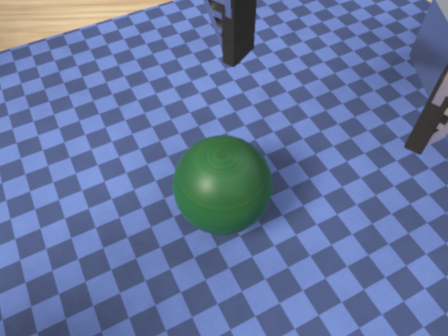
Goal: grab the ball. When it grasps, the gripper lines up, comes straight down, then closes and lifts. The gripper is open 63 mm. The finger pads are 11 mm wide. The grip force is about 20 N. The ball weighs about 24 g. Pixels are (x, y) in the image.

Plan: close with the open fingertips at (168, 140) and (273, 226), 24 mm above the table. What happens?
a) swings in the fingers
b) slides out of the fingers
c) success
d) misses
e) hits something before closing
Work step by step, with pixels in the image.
Way in: clear.
The fingers overlap it by 18 mm from their tips.
Width at the pads: 41 mm
Once gripped, the pads press on it about 10° from head-on.
Weight: about 24 g
Center of mass: (222, 184), 2 mm horizontally from the middle of where it's gripped
The pads can hold that.
Answer: c
